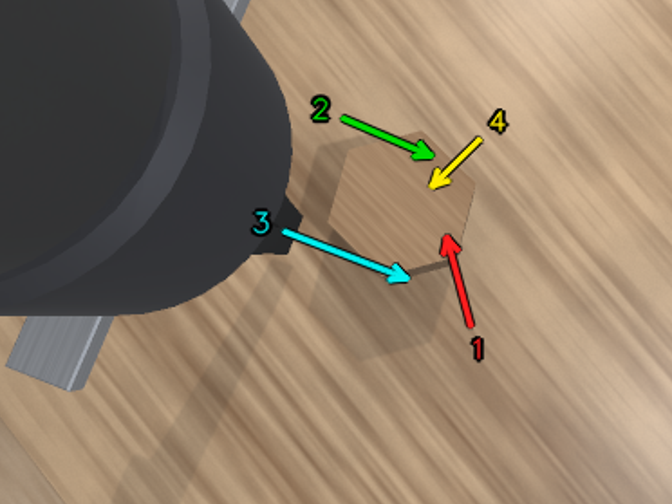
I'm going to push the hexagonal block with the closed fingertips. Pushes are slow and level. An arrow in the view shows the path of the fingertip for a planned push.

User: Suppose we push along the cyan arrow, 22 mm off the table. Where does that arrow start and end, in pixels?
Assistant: From (284, 231) to (406, 278)

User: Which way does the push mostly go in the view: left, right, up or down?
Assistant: right

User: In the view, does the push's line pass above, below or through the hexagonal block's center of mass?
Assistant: Below it

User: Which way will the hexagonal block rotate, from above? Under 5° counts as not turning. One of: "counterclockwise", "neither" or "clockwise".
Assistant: counterclockwise
